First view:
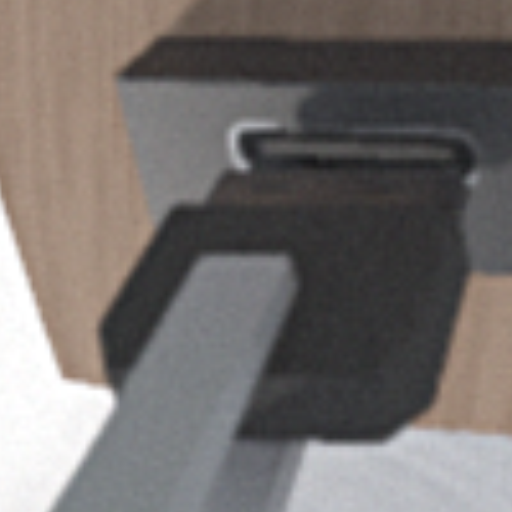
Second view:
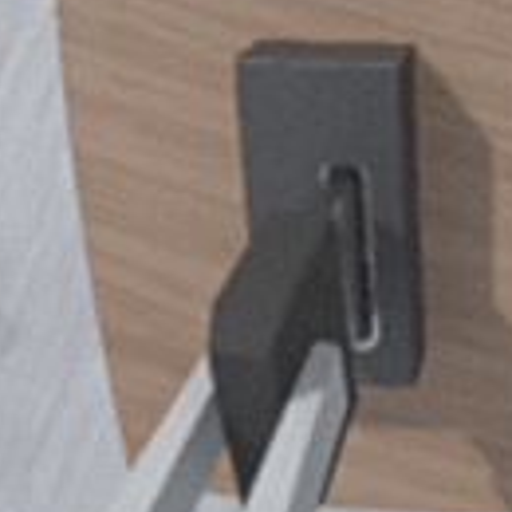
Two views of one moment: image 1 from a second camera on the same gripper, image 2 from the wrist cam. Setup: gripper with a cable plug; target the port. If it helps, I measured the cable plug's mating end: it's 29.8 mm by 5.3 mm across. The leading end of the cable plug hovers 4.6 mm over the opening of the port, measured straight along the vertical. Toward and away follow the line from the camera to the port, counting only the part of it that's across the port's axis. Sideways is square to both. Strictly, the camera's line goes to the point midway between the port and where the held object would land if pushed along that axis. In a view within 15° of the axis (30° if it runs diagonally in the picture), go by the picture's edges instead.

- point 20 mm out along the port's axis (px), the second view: [319, 320]
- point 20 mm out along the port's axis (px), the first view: [285, 246]
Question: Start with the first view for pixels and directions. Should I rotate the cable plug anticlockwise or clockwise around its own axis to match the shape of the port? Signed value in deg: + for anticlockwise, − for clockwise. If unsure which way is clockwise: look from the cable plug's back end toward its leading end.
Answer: 0.0
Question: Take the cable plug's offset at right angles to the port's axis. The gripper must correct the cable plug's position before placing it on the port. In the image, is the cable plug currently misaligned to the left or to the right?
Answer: To the right
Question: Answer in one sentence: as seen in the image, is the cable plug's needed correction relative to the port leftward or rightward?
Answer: Its needed correction is leftward.
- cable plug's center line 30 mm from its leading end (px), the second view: [275, 398]
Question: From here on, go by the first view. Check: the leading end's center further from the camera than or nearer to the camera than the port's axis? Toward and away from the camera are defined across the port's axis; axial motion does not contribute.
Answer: further
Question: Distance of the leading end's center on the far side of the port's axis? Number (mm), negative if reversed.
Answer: 1.3
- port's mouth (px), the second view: [350, 257]
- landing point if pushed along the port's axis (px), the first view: [355, 166]
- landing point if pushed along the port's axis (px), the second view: [339, 257]
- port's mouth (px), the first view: [352, 153]
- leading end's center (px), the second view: [332, 270]
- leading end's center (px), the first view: [341, 186]
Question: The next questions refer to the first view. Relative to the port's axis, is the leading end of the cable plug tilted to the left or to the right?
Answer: left
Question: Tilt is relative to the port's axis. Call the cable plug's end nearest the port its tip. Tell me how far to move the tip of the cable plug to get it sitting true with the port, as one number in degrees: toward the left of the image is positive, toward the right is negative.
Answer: -6.2°
